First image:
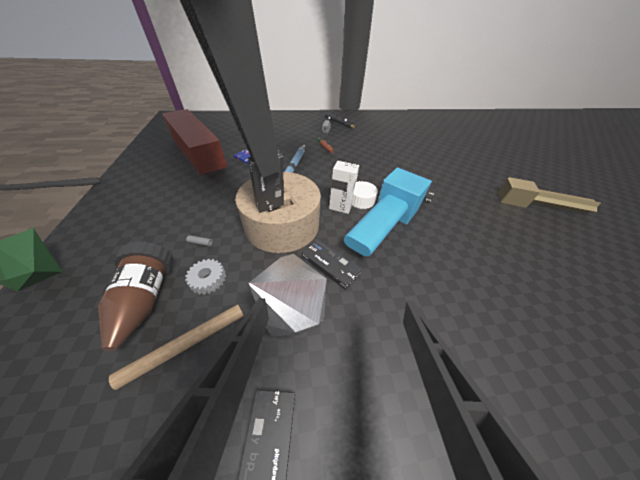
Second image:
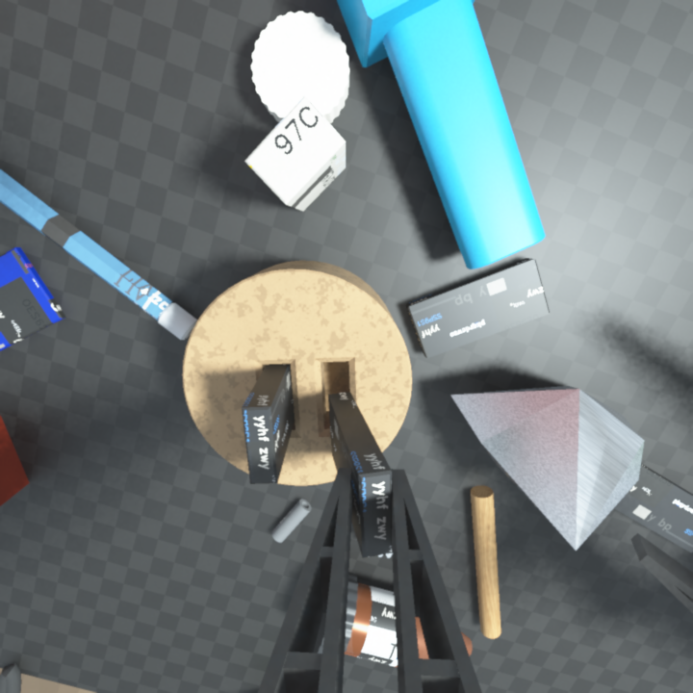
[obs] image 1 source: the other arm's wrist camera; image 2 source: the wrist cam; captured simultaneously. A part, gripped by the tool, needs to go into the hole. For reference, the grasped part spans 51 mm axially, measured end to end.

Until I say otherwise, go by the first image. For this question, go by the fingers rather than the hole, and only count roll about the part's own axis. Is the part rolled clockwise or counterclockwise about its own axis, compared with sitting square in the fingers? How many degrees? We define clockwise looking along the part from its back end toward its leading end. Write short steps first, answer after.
Across its leading end, its midline runs from [258, 210] to [281, 202]
Square in the fingers, that would run from [258, 210] to [281, 203]
So it's rolled about 2° counterclockwise
=> counterclockwise, 2°
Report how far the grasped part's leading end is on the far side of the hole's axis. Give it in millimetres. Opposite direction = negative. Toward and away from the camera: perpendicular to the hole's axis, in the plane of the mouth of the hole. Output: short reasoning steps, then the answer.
The first image: leading end at [270, 206], hole at [279, 203]
The second image: leading end at [340, 423], hole at [336, 398]
Let g be the gap along the axis, d the offset away from the first image's camera, and s the offset to the right in the first image
s ≈ -8.2 mm
In the first image it looks -1.9 mm out along the axis: 0.78 g + 0.63 d + 0.02 s = -1.9
In the second image it looks 2.0 mm across the axis (right is positive): -0.98 d + 0.21 s = 2.0
Solving: g = 0.8 mm, d = -3.8 mm
=> -3.8
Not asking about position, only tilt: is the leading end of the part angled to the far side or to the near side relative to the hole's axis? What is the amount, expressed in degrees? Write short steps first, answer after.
Leading end at [270, 206]
30 mm back along its center line: [267, 180]
If it were straight, that would be at [265, 176]
The difference has a component of 3.7 px to the near side
At about 0.74 px/mm, that's 3.7 / 0.74 = 5.0 mm
Its back end leans asin(5.0 / 30) = 10° that way, so its leading end points to the far side
=> far side, 10°
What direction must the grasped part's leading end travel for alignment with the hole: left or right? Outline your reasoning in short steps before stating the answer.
Leading end at [270, 206], hole at [279, 203]
Gap along the axis ≈ 0.8 mm
Pushed straight in, it lands at [270, 207]
Its miss has a component of 9.5 px left
Scale that way ≈ 1.16 px/mm
Offset = 9.5 / 1.16 = 8.2 mm
=> right
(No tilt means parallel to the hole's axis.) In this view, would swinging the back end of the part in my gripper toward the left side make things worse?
No
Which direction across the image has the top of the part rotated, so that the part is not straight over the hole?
Right
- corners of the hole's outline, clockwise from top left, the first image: [264, 204], [289, 196], [294, 202], [268, 210]
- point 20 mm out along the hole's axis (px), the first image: [277, 184]
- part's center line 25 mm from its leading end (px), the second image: [355, 459]
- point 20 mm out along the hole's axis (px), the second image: [334, 423]
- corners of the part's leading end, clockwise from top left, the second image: [329, 395], [348, 393], [351, 450], [333, 452]
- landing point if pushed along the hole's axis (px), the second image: [340, 422]
